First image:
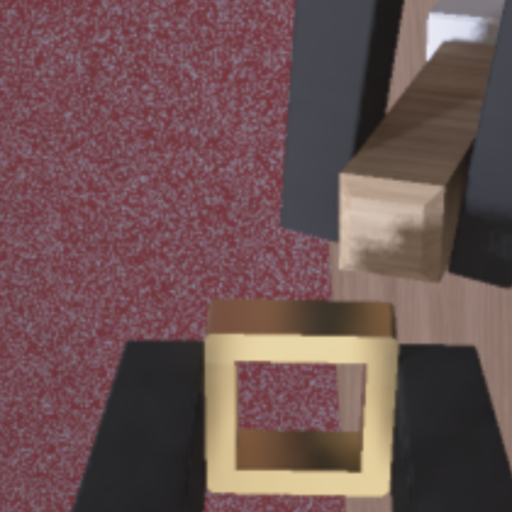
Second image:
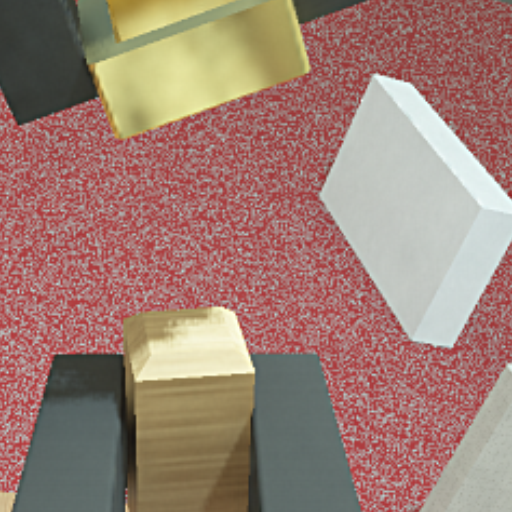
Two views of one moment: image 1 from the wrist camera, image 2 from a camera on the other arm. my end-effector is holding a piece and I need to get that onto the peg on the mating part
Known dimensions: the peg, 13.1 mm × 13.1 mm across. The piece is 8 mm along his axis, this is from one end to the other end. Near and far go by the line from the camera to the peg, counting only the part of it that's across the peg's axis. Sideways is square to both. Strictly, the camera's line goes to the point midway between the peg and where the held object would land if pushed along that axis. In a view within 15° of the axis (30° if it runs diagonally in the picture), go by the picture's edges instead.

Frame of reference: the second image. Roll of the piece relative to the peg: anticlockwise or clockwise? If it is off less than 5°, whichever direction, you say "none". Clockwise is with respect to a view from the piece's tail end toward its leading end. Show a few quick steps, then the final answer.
Across its leading end, its midline runs from [109, 104] to [293, 38]
Matched to the peg, that would run from [109, 104] to [292, 37]
So it's rolled about 1° clockwise
Final answer: none
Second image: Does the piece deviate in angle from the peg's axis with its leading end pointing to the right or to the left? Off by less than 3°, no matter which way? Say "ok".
Right
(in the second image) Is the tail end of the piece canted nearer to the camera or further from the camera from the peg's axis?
Nearer
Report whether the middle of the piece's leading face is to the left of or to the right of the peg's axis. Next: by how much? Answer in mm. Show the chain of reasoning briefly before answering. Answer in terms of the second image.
Leading end at [200, 71], peg at [186, 329]
Gap along the axis ≈ 27.4 mm
Pushed straight on, it lands at [197, 306]
Its miss has a component of 10.4 px to the right
Scale that way ≈ 8.88 px/mm
Offset = 10.4 / 8.88 = 1.2 mm
Final answer: 1.2 mm right
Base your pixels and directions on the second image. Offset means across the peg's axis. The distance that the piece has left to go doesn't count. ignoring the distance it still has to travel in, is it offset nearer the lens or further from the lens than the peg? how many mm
further from the lens, 5.2 mm
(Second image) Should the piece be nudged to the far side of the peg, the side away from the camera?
No
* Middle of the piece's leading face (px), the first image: [300, 378]
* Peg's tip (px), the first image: [386, 235]
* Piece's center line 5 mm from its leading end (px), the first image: [299, 402]
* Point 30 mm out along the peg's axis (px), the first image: [309, 353]
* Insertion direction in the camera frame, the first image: [0.32, -0.53, 0.78]
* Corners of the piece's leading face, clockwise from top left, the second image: [102, 69], [276, 6], [313, 74], [116, 143]
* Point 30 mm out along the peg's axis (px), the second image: [188, 64]
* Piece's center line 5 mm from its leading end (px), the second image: [185, 25]
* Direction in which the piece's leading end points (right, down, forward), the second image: [0.30, 0.74, 0.59]
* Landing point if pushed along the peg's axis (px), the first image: [369, 269]
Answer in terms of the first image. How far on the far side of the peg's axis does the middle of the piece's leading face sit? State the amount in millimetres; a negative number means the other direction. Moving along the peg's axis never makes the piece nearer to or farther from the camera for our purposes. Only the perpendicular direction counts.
5.3
